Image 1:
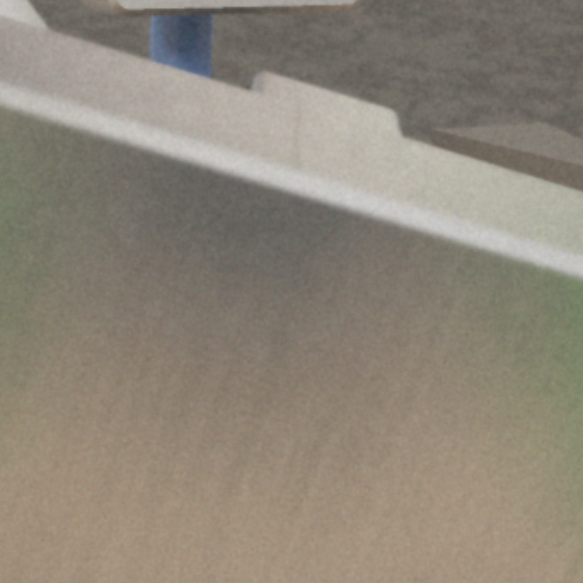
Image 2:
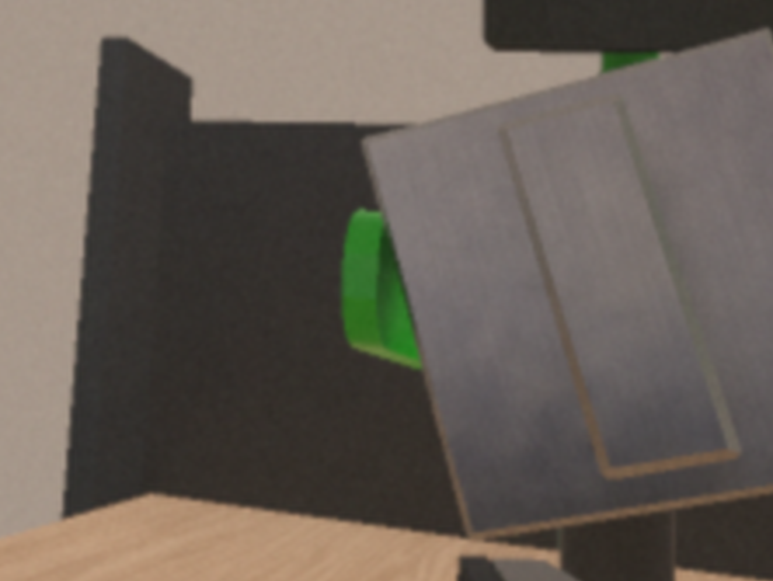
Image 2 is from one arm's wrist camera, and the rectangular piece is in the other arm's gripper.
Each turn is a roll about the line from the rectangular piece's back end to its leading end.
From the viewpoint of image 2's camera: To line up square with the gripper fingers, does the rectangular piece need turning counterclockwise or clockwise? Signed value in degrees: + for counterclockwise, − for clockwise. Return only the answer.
-17.0
